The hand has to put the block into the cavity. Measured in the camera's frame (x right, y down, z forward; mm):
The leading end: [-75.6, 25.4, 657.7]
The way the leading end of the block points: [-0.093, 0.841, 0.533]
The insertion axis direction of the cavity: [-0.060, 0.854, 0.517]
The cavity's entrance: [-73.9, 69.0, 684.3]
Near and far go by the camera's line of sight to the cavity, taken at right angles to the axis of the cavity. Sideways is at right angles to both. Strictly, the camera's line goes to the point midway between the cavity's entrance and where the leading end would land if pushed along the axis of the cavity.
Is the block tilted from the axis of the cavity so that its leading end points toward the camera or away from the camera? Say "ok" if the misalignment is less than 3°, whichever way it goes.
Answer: ok
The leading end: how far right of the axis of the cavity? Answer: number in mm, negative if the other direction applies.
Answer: -4.8
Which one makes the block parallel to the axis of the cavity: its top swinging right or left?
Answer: Left
